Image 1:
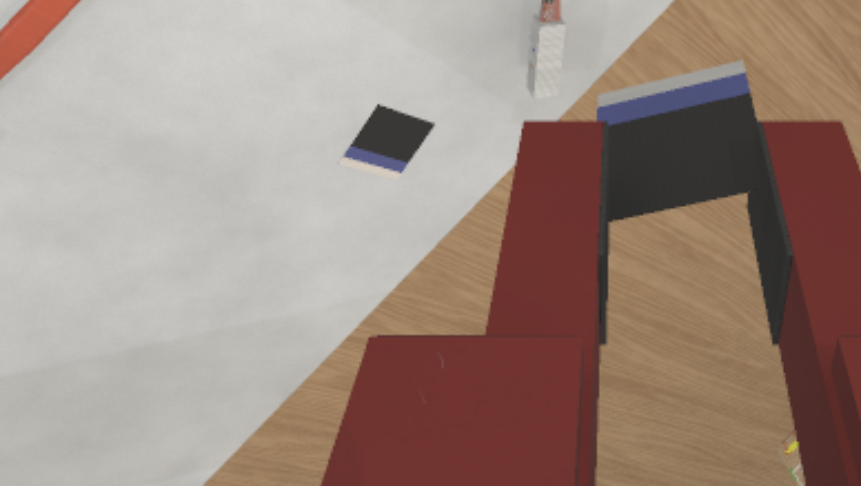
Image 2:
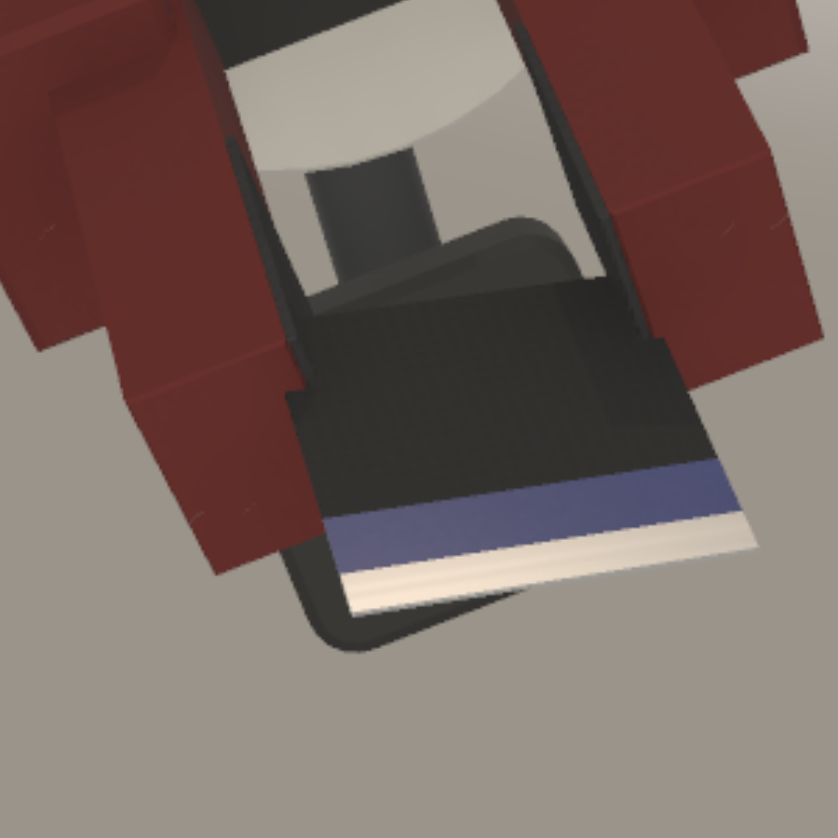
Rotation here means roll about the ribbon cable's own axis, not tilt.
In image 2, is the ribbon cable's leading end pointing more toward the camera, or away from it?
toward

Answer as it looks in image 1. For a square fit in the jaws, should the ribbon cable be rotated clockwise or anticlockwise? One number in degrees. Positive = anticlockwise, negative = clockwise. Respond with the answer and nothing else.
-17

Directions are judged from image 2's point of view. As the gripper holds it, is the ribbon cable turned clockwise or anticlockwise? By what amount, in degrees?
17° clockwise

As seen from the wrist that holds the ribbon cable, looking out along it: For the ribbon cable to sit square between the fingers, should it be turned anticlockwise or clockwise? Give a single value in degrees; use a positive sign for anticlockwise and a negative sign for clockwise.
-17
